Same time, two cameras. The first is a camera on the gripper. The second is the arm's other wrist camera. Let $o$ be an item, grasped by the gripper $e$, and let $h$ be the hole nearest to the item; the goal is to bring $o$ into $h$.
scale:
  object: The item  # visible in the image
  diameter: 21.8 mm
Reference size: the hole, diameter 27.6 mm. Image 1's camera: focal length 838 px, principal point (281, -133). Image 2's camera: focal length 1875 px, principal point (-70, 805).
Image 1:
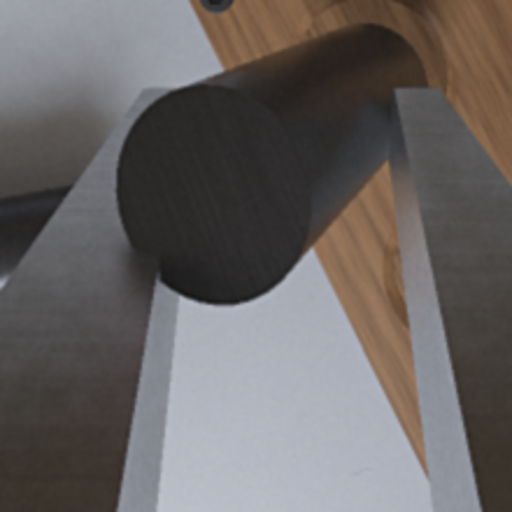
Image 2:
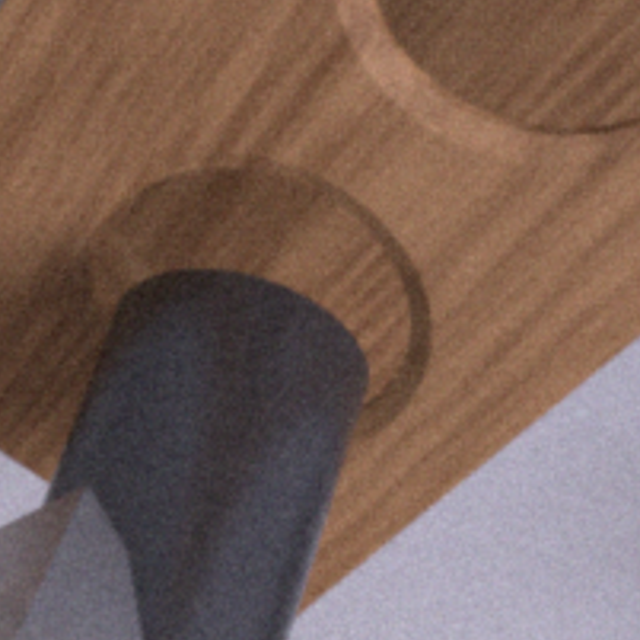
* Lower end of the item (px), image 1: (366, 85)
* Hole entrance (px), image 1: (370, 74)
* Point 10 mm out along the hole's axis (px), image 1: (368, 91)
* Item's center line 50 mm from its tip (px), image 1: (264, 155)
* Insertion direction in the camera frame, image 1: [0.14, -0.05, 0.99]
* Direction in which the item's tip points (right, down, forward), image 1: [0.34, 0.08, 0.94]
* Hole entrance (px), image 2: (242, 317)
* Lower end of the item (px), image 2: (238, 355)
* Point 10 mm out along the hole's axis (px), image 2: (207, 397)
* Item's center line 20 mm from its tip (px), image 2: (167, 562)
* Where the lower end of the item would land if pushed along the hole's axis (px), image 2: (253, 320)
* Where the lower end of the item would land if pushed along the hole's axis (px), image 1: (367, 78)
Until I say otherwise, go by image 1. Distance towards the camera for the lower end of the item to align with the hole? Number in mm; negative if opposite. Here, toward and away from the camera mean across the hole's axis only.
+0.8
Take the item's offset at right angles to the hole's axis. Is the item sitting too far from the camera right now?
Yes
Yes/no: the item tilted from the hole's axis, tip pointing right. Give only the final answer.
Yes
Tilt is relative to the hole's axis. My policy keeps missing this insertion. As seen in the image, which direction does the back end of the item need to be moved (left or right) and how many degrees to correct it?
Right, 12.4 degrees
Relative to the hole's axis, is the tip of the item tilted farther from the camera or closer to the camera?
Farther
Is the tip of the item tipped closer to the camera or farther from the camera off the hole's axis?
Farther
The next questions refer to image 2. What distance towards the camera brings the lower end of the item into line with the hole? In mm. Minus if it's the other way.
-0.2
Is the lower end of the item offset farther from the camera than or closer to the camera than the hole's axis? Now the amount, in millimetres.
Closer, 0.2 mm
